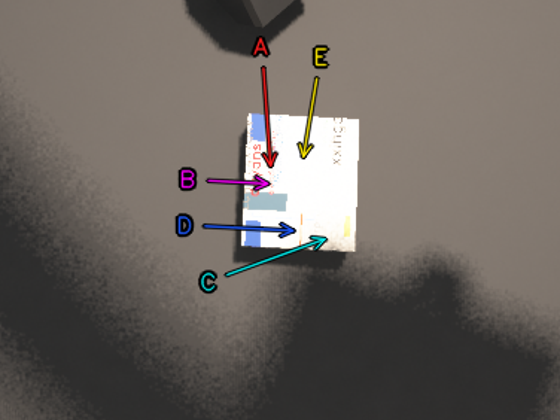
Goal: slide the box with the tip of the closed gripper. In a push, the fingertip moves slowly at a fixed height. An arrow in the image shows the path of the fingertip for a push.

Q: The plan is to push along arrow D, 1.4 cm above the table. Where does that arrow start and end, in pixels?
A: From (204, 226) to (292, 230)

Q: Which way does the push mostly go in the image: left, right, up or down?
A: right

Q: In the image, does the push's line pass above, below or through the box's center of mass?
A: Below it

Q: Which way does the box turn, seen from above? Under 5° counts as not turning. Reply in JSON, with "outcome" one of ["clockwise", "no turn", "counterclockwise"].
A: {"outcome": "counterclockwise"}
